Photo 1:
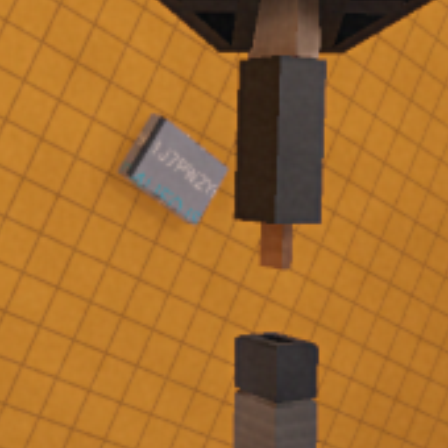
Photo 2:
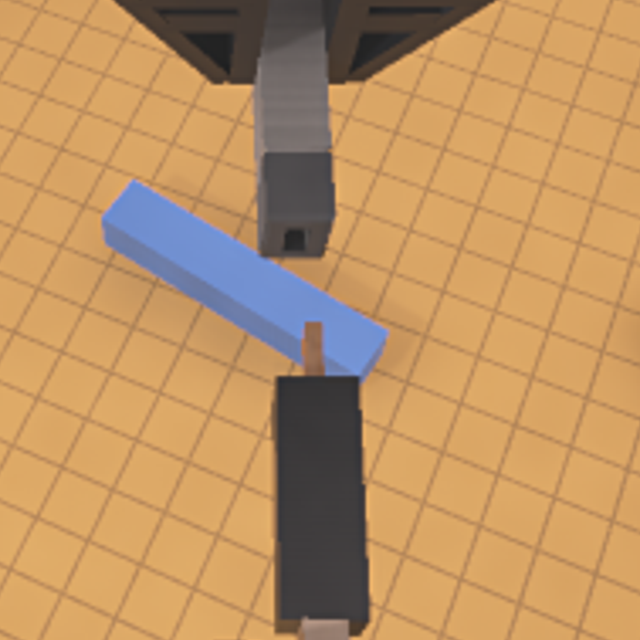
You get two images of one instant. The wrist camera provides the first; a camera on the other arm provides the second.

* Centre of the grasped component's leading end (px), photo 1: (275, 267)
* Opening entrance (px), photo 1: (275, 338)
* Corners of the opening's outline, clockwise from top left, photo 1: (257, 335), (271, 334), (294, 341), (280, 342)
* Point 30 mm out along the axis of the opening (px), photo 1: (280, 67)
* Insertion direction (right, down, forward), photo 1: [-0.01, 1.00, 0.03]
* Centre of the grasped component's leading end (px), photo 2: (312, 330)
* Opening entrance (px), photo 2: (296, 241)
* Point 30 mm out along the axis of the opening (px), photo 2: (315, 617)
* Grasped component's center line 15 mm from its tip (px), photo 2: (317, 519)
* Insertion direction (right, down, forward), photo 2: [0.01, -0.91, 0.41]
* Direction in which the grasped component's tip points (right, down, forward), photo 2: [0.03, -0.91, 0.41]
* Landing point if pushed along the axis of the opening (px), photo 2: (306, 237)
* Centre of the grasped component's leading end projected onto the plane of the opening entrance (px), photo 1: (274, 340)
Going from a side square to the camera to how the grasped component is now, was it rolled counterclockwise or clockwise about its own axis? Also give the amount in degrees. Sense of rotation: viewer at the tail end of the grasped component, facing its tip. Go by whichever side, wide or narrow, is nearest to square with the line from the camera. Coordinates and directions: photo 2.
Unclear from this view: probably between 8° clockwise and 23° counterclockwise. A closer look or another angle would help.
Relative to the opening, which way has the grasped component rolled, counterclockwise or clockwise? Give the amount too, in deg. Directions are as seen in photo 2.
Counterclockwise, 2°
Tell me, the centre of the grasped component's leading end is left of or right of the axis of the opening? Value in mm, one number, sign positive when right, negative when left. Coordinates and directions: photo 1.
-0.2
